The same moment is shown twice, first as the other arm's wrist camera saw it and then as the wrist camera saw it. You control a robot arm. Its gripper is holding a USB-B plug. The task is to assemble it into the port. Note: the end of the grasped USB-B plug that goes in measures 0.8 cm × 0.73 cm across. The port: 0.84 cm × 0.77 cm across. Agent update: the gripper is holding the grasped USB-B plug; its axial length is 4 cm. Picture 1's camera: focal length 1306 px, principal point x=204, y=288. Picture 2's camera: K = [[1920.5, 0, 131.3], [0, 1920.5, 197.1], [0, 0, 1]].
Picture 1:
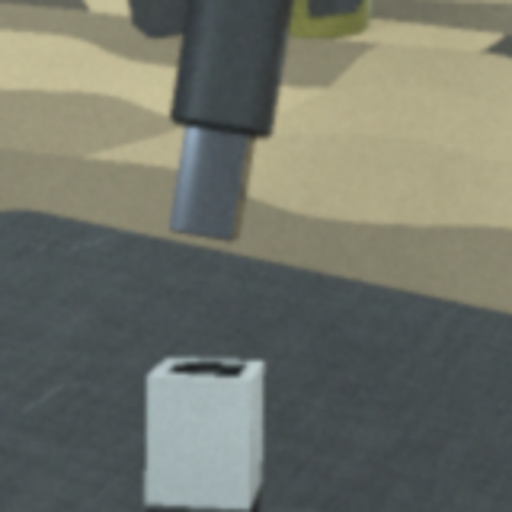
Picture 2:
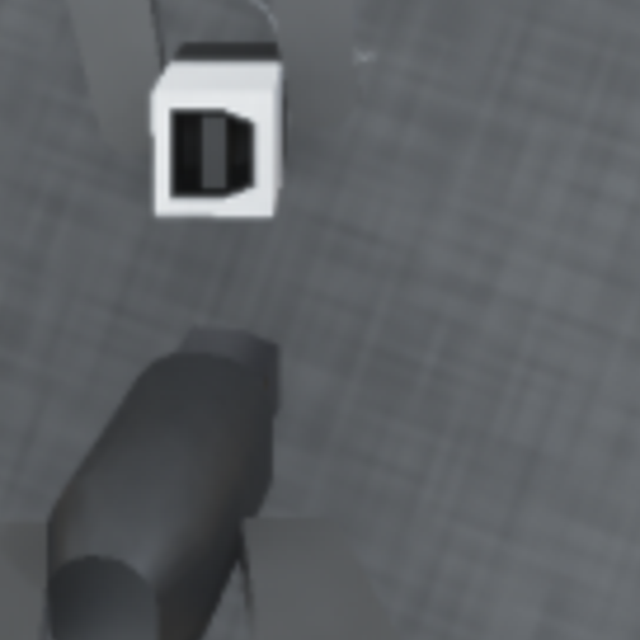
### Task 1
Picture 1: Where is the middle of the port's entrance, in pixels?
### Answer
x=207, y=368
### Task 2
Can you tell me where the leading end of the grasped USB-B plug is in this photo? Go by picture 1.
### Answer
x=203, y=235
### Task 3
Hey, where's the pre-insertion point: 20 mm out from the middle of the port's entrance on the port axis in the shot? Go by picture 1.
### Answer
x=209, y=174
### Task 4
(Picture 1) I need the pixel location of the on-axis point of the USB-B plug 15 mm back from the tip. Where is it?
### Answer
x=224, y=105
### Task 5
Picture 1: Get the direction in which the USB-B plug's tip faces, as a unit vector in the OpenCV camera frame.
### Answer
[-0.16, 0.98, 0.07]
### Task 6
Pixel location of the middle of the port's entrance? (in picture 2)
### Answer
x=213, y=154
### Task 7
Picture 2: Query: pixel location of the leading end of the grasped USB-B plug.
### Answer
x=236, y=371
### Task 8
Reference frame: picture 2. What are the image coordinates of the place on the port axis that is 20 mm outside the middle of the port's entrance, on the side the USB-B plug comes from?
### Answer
x=190, y=215
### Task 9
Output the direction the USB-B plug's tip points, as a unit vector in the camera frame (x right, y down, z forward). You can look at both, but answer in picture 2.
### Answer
[0.27, -0.32, 0.91]
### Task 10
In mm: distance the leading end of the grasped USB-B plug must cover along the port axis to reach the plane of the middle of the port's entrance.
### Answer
12 mm
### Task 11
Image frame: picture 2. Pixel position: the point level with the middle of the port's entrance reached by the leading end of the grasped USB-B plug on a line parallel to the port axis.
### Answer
x=247, y=323
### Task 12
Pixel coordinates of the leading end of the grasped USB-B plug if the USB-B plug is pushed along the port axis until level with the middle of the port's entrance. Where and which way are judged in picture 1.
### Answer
x=202, y=344
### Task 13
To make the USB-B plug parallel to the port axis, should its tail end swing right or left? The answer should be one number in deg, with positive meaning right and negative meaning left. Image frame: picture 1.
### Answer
-8
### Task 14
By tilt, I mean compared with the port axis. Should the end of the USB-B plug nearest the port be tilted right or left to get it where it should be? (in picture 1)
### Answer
right
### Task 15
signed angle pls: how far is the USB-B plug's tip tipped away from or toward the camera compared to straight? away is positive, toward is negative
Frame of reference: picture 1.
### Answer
-2°
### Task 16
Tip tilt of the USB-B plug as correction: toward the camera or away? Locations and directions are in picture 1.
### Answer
As correction, the tip should be tilted 2° away from the camera.
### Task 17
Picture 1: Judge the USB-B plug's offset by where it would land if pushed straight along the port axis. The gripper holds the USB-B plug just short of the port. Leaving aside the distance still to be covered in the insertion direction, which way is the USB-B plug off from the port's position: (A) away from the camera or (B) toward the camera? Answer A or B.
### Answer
A
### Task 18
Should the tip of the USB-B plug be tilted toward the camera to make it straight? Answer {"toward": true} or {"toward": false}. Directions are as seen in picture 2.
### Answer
{"toward": false}
